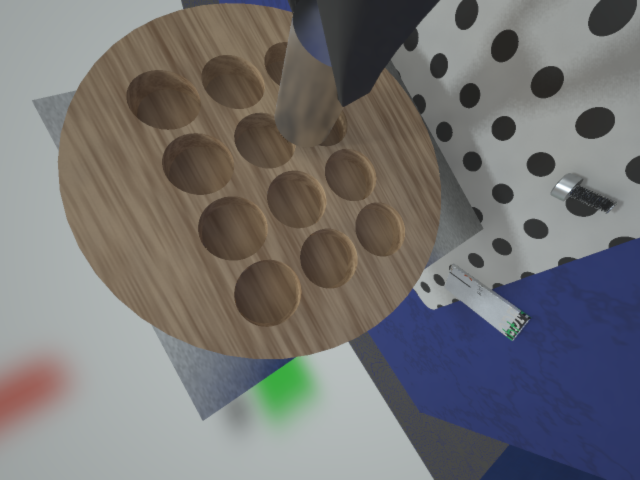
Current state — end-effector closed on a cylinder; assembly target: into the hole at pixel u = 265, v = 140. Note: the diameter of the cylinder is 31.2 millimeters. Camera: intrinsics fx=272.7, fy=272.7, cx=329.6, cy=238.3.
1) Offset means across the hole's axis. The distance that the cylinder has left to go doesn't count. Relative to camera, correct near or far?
Near
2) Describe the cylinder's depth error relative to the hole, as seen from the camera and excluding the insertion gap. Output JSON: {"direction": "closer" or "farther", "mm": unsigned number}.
{"direction": "farther", "mm": 16}
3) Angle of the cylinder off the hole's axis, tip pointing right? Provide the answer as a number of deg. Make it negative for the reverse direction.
0
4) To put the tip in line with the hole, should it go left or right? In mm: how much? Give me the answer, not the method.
16 mm left
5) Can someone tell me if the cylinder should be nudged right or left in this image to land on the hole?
It should be nudged left.
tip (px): (303, 120)
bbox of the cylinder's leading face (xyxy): [274, 95, 330, 147]
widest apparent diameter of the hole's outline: 63 px
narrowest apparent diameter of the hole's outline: 53 px
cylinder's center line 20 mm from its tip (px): (311, 96)
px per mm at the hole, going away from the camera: 1.7
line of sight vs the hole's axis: 30 degrees
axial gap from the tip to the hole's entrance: 4 mm
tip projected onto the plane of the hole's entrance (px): (301, 124)
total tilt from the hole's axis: 0 degrees
